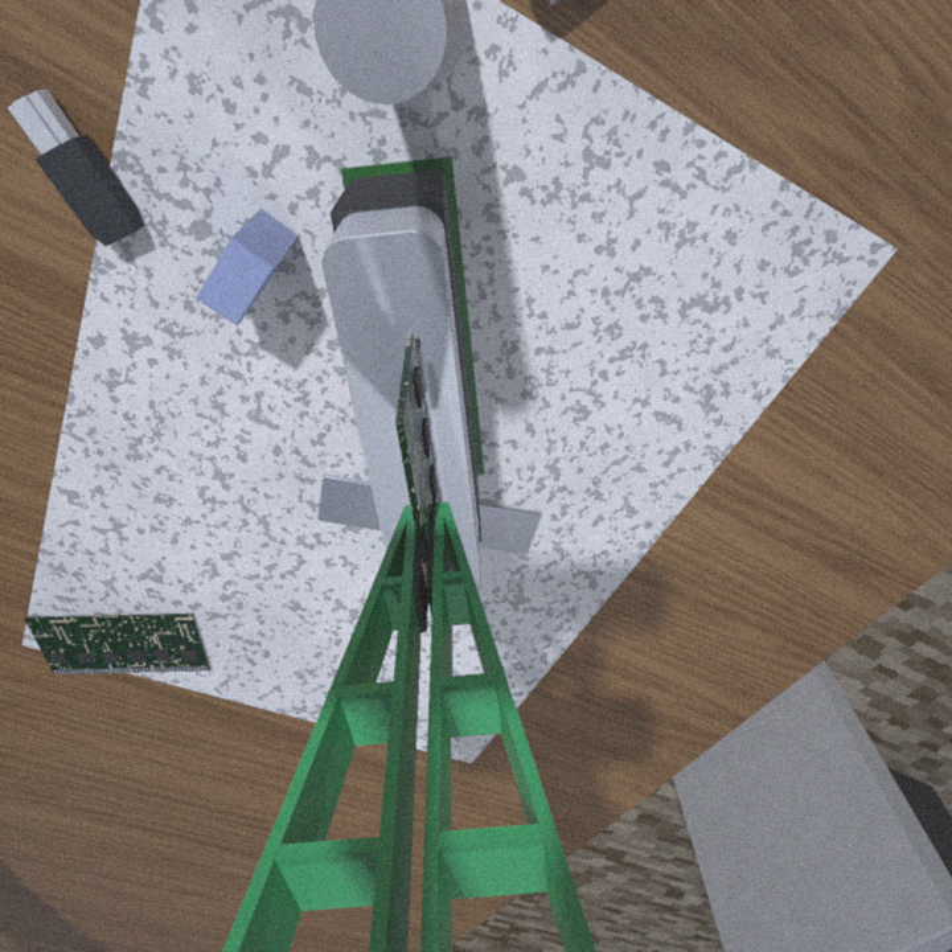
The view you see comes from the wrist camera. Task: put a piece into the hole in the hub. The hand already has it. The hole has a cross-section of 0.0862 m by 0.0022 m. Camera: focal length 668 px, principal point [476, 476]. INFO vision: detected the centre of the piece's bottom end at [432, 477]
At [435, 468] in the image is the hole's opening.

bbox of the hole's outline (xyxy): [412, 342, 454, 568]
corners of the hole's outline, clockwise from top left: [412, 343], [420, 342], [454, 568], [448, 568]
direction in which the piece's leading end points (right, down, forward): [-0.03, -0.56, 0.83]
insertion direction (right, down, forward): [-0.03, -0.56, 0.83]
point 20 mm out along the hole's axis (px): [434, 507]
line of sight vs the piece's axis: 34.3°
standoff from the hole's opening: 17 mm
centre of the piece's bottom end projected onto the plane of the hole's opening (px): [433, 446]
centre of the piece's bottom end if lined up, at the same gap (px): [434, 500]

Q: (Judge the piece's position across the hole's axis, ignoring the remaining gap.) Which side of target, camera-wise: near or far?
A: Near.

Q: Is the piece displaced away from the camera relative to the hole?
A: No

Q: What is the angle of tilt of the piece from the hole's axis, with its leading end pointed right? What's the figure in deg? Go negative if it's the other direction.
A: 0.0
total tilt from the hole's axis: 0.0°
